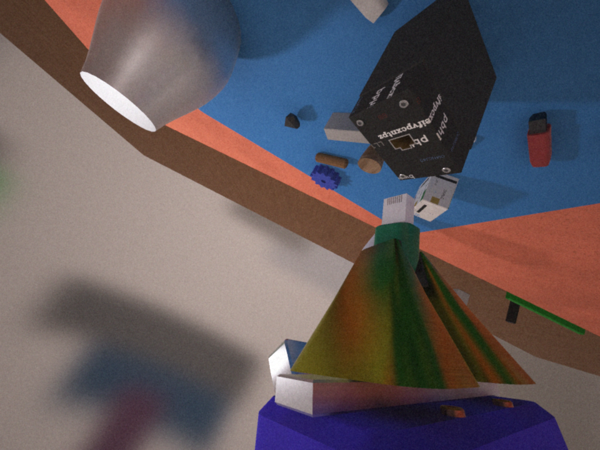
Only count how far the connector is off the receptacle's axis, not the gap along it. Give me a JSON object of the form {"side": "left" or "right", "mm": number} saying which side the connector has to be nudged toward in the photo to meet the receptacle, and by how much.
{"side": "left", "mm": 10}
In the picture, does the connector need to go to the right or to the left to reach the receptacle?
It needs to go to the left.
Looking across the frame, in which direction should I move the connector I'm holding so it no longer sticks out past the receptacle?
To the left.
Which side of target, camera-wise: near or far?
Near.
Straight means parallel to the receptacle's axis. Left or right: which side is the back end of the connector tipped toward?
Right
